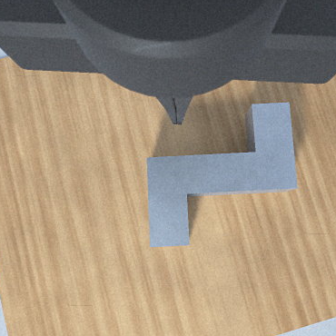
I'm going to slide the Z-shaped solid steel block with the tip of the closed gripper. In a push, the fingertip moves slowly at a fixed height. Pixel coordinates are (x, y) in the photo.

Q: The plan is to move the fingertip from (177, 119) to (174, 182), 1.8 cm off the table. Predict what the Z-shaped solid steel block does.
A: It slides, and turns counterclockwise by about 20° (seen from above).
